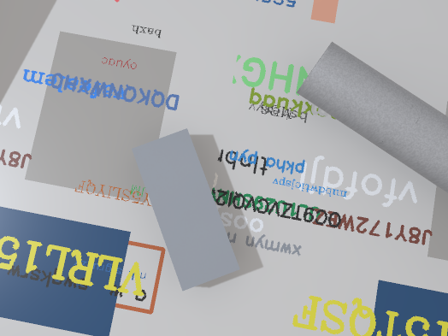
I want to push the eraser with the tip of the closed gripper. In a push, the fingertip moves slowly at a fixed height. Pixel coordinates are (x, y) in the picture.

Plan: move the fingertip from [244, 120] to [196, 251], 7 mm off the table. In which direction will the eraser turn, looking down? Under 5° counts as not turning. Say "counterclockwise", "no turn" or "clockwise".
clockwise
